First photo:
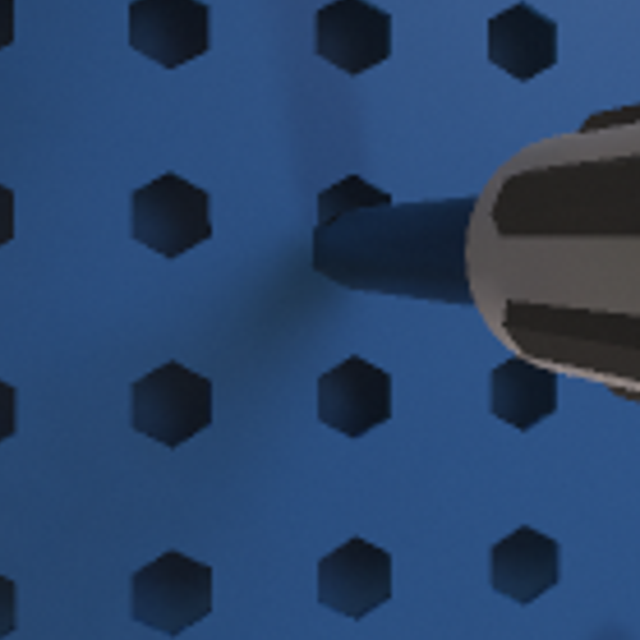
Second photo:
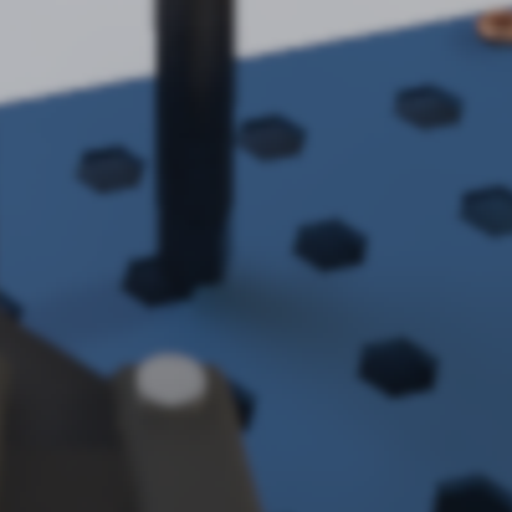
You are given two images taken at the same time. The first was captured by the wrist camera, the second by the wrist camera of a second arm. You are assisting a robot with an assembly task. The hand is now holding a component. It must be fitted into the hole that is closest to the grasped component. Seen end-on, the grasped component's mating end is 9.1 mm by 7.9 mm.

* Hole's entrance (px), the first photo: (354, 215)
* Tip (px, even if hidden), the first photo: (345, 248)
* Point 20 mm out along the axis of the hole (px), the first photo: (387, 212)
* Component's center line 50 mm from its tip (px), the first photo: (474, 251)
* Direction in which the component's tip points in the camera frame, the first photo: [-0.37, -0.01, 0.93]
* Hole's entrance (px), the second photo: (159, 279)
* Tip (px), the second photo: (194, 268)
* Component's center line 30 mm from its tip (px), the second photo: (195, 59)
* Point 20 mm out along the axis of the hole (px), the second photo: (160, 151)
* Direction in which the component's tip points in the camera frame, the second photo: [0.07, 0.79, 0.60]
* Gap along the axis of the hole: 2.0 mm
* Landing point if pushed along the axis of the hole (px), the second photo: (193, 281)
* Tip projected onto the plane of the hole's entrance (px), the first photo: (342, 248)

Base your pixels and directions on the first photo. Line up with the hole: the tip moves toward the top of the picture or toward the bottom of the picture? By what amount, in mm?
Up, 3.8 mm

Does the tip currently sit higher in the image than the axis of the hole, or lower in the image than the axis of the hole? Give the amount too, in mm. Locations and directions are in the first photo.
Lower, 3.8 mm

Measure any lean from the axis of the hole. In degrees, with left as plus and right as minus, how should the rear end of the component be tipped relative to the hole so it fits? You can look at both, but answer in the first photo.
+3°

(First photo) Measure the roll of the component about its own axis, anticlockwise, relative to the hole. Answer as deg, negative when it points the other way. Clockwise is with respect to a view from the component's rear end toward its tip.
-1
